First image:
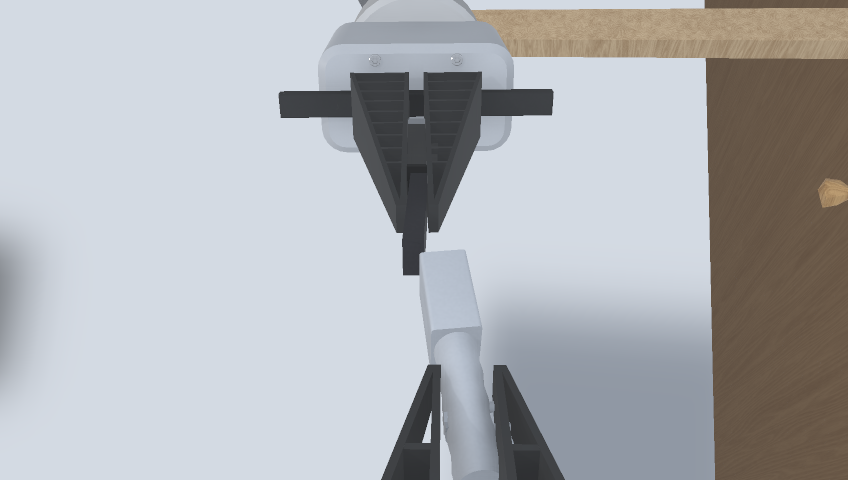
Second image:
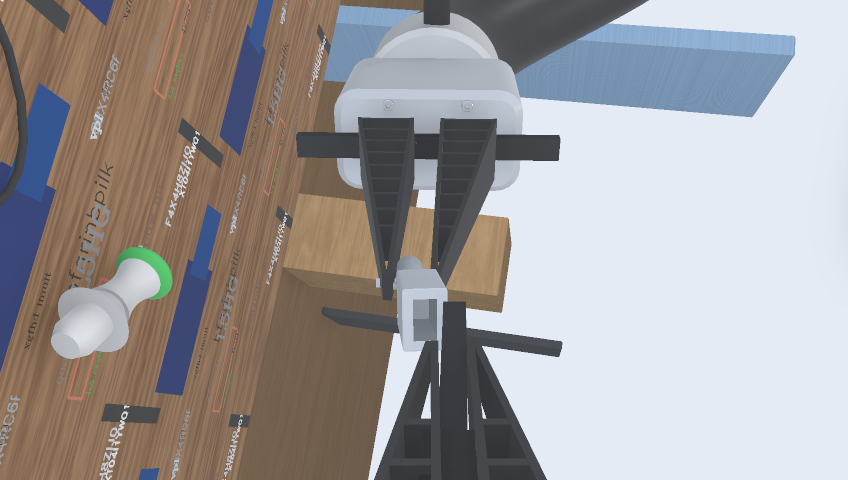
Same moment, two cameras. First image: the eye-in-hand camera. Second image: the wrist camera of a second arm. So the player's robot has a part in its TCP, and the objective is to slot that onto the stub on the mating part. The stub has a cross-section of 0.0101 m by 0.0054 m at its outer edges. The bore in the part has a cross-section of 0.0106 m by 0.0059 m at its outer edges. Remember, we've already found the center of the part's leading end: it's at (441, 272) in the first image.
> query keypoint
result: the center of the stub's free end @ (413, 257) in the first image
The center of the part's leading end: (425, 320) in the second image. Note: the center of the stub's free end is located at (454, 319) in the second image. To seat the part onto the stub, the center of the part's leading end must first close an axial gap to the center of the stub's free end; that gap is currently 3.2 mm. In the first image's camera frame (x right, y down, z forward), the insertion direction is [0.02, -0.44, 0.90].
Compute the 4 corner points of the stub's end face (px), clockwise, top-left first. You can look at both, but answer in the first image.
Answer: (402, 239), (423, 239), (424, 275), (402, 275)
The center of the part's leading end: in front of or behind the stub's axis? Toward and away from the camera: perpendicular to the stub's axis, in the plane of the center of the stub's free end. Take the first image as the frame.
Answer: Behind
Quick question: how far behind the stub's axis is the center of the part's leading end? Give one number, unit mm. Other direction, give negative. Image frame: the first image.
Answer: +2.1
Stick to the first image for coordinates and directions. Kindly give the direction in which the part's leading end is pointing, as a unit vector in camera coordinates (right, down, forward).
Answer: [-0.12, -0.69, 0.72]
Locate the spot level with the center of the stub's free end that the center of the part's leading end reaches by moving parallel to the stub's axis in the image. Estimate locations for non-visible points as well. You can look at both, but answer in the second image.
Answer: (424, 327)
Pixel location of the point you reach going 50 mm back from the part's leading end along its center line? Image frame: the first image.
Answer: (474, 453)
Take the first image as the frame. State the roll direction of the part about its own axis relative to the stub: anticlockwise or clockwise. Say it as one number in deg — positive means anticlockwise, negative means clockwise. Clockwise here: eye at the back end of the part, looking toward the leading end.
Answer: 0
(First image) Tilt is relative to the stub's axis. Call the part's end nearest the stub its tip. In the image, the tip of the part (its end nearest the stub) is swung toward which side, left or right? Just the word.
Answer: left
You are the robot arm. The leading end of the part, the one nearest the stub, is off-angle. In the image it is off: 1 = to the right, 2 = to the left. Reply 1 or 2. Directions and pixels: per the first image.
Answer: 2
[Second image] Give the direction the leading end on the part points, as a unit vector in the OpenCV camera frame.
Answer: [0.10, 0.16, -0.98]
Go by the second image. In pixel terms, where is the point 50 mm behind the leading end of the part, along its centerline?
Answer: (410, 278)
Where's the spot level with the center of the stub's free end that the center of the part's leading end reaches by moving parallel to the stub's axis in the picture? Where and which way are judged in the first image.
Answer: (441, 266)
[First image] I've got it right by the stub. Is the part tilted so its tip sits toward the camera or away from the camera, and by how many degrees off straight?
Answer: Tip toward the camera, 18°
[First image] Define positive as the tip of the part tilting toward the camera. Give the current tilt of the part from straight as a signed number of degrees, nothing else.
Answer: 18
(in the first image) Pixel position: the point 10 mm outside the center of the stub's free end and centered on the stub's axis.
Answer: (411, 277)
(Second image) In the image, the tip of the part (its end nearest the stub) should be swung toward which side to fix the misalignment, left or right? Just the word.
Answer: left
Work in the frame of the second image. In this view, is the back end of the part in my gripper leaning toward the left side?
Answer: Yes
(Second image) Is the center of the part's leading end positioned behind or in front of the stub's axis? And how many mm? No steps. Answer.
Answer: Behind, 2.8 mm
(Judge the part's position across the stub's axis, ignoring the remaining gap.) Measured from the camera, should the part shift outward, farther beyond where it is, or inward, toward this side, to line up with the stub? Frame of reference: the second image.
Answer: Inward
